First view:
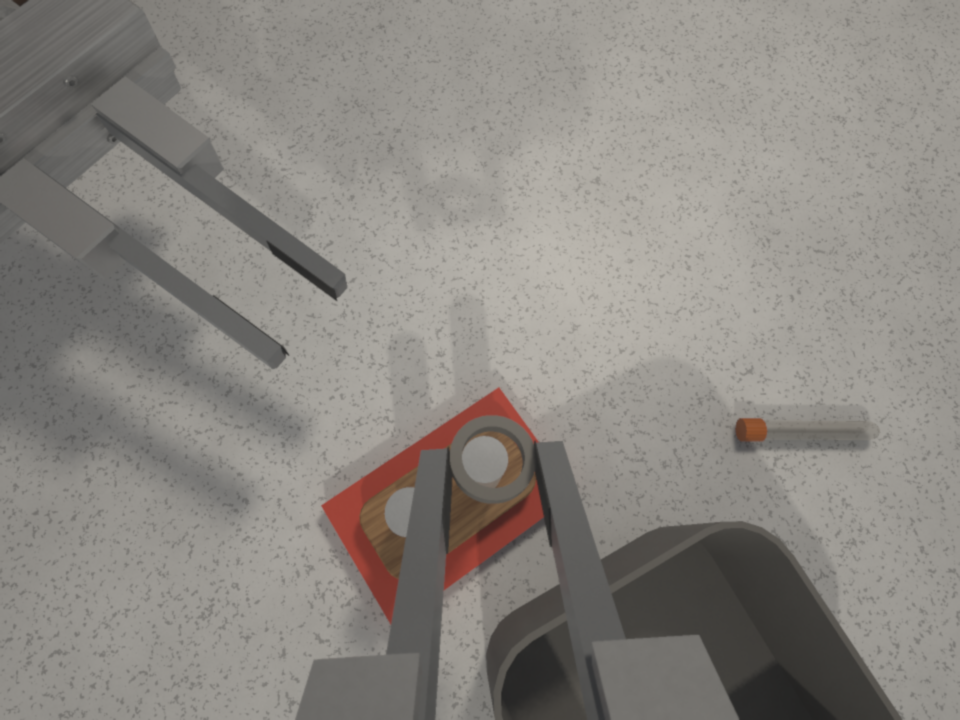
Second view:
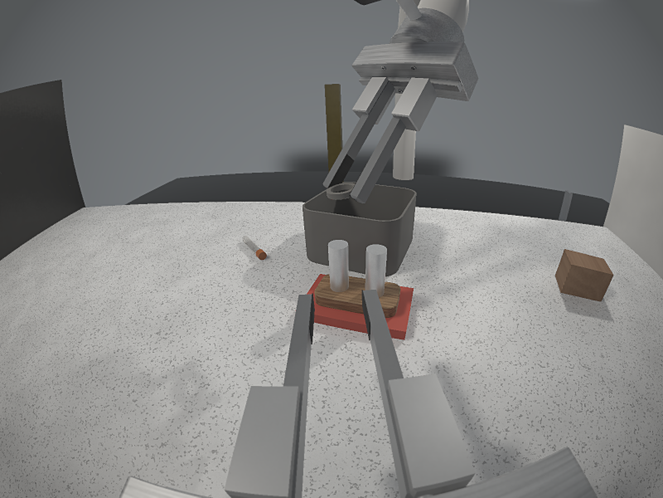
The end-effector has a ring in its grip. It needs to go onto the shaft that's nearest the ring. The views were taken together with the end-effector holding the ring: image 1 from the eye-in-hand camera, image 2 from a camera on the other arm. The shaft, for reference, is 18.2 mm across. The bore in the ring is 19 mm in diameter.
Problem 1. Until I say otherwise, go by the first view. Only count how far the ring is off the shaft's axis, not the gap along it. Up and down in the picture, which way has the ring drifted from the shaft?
Down

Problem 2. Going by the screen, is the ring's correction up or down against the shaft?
The correction is up on the screen.

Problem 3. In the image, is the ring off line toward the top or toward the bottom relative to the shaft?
Toward the bottom

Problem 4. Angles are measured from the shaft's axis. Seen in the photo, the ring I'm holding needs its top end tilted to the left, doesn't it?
Yes

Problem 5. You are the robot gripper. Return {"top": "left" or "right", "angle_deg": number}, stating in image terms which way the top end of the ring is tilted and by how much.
{"top": "right", "angle_deg": 3}

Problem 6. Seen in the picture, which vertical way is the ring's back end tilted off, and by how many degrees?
Up, 8°
